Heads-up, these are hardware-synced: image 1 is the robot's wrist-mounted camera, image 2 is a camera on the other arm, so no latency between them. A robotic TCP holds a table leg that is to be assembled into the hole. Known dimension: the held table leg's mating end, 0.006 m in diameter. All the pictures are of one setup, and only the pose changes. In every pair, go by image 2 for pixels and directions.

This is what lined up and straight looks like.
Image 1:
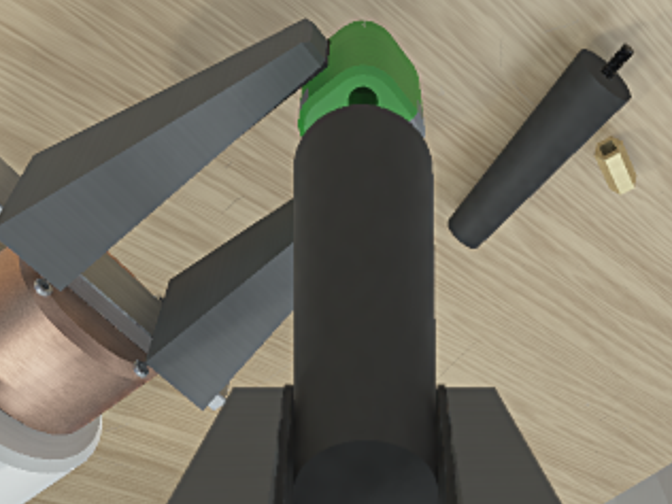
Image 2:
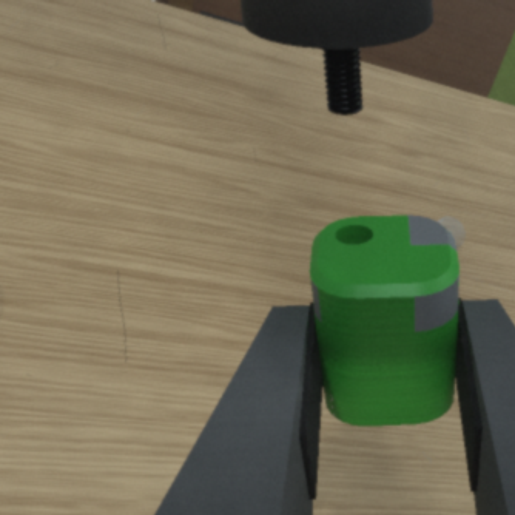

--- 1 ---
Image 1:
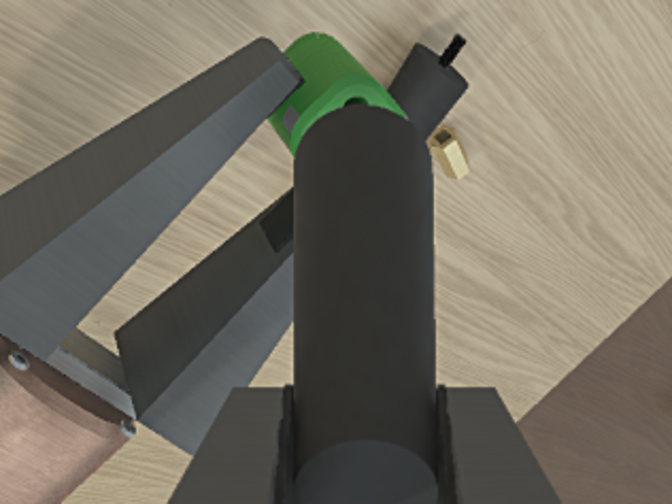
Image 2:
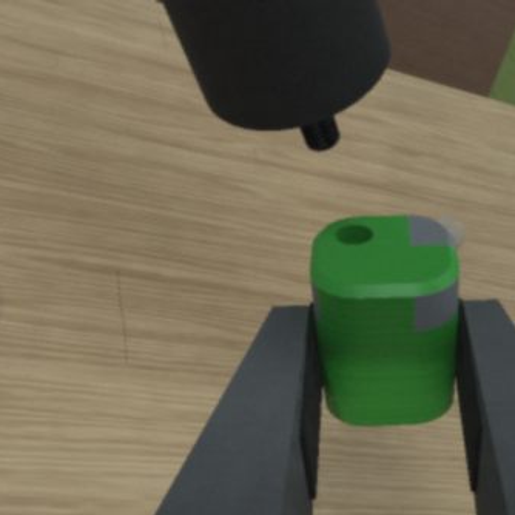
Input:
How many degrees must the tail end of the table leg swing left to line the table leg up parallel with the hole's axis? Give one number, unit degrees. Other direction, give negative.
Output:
-12
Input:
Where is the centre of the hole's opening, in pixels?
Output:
(354, 234)
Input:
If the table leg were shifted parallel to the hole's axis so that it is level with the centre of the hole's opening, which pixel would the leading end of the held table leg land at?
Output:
(333, 244)

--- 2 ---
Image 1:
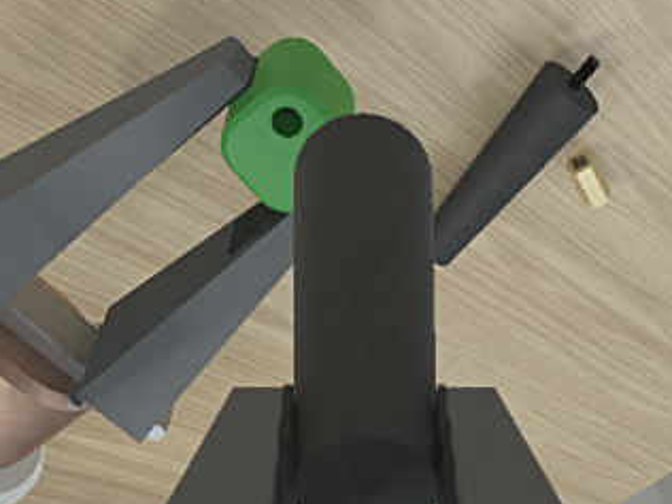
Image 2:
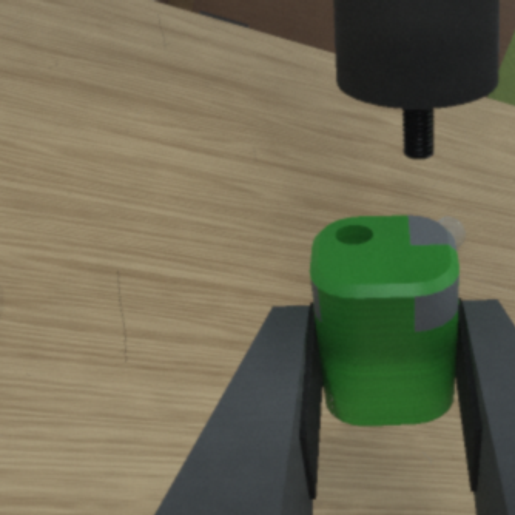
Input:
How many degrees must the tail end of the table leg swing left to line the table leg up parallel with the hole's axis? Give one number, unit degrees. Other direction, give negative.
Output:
-1
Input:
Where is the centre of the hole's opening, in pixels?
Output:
(354, 234)
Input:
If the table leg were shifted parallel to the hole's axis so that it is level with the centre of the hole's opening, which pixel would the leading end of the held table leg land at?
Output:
(418, 203)

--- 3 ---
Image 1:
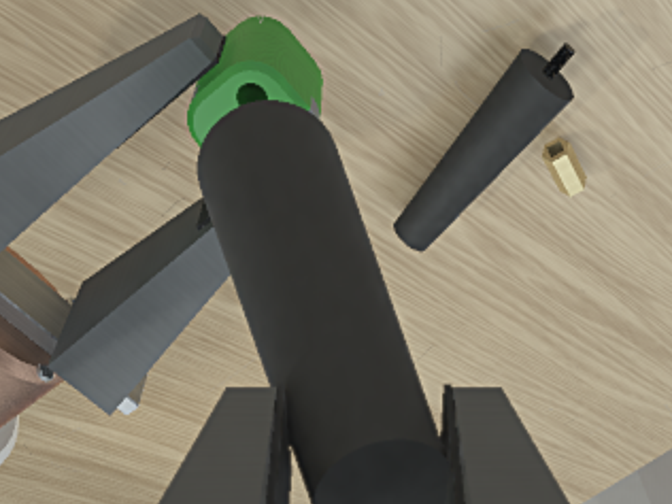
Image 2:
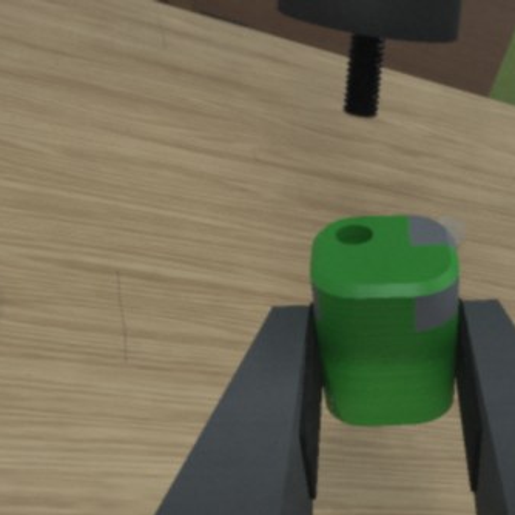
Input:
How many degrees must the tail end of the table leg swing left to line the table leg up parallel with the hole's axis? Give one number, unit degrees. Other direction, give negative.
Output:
9
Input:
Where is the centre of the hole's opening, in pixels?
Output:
(354, 234)
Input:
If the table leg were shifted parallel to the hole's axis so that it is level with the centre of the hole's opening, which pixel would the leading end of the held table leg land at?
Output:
(366, 228)

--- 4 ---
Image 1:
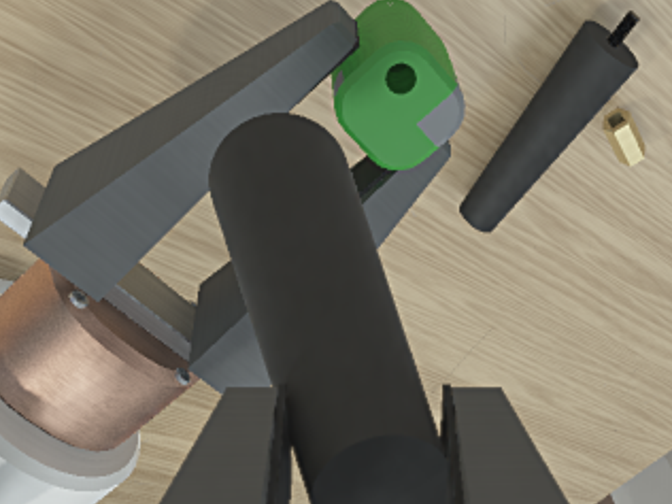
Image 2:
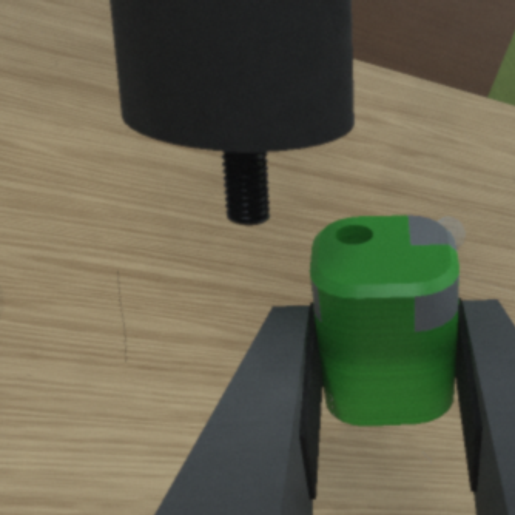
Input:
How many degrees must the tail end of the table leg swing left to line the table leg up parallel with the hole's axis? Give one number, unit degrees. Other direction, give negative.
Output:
6
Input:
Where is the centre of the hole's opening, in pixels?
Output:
(354, 234)
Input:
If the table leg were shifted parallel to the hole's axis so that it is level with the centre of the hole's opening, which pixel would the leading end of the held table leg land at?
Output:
(268, 328)
